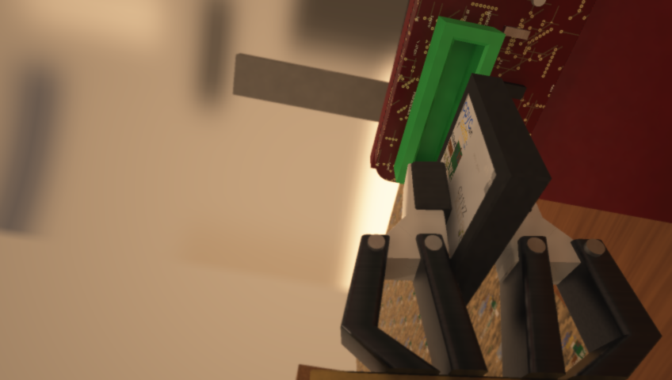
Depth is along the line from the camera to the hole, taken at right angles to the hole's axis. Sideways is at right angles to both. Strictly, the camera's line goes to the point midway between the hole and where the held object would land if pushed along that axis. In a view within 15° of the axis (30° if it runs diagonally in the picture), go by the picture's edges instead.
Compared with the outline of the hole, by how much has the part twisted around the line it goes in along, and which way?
Anticlockwise, 2°.

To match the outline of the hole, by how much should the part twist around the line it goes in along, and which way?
Clockwise, 2°.

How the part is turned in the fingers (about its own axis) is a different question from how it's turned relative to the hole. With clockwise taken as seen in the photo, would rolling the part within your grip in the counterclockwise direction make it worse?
No

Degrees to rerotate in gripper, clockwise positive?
-9°

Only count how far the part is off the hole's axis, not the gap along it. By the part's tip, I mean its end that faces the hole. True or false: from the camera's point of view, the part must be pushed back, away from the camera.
True

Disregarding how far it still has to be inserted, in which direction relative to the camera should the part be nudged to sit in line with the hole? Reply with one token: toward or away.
away

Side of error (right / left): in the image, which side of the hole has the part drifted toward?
Left

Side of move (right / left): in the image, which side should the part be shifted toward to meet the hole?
Right

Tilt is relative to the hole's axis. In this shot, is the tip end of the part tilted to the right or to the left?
It's tilted to the right.

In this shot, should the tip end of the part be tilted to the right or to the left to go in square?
It should be tilted to the left.

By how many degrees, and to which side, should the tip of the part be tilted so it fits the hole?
7° to the left

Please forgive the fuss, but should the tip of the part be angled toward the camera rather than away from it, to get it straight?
No
